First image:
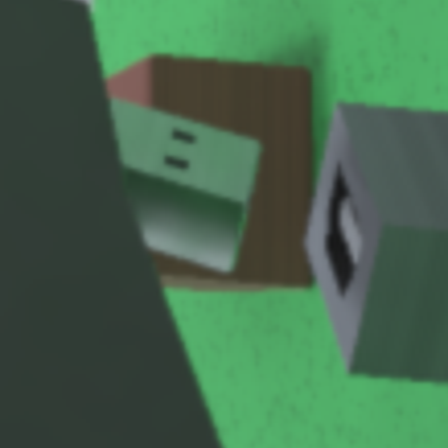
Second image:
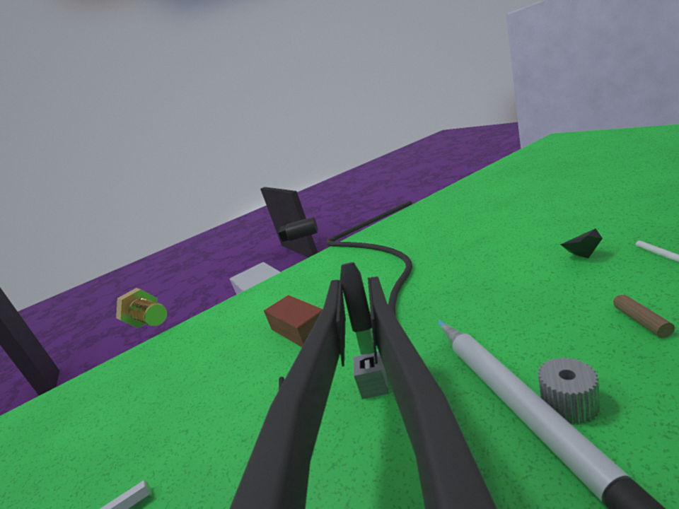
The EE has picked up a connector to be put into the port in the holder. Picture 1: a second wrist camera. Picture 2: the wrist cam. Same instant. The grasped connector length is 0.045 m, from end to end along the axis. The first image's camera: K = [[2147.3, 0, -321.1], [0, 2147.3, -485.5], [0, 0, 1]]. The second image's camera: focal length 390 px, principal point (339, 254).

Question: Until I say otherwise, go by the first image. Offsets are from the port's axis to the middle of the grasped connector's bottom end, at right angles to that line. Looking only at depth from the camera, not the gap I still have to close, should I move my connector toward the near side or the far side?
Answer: Toward the far side.
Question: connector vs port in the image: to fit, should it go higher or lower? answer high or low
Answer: low
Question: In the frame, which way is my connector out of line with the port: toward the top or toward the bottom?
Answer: top
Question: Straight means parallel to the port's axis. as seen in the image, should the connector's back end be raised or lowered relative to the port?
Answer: it should be lowered.
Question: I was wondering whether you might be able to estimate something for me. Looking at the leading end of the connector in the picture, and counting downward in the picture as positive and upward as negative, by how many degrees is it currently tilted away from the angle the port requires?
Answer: +12°
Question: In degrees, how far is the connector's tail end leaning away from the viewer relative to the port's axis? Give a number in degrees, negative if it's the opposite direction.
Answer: 13
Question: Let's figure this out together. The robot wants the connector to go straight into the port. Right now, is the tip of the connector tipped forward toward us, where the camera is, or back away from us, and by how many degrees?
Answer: Forward toward us, 13 degrees.
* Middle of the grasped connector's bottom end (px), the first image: (246, 212)
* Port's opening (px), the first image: (341, 234)
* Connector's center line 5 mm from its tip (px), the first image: (180, 191)
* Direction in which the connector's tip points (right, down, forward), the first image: [0.93, 0.22, -0.30]
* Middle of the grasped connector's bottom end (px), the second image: (368, 351)
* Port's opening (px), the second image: (366, 363)
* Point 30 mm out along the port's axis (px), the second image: (350, 314)
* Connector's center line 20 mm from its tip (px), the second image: (359, 312)
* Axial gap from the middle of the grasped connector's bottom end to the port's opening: 8 mm
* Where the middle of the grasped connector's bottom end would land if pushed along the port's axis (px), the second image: (372, 364)
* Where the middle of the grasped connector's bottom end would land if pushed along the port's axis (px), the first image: (354, 222)
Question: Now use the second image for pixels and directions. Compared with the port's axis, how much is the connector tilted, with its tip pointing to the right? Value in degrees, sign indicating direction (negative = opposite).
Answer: -5
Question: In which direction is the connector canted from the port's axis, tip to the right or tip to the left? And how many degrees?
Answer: 5° left
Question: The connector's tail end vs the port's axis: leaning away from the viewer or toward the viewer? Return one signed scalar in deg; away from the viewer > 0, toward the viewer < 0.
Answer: 17
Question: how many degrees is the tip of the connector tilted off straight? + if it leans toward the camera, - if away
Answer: +17°
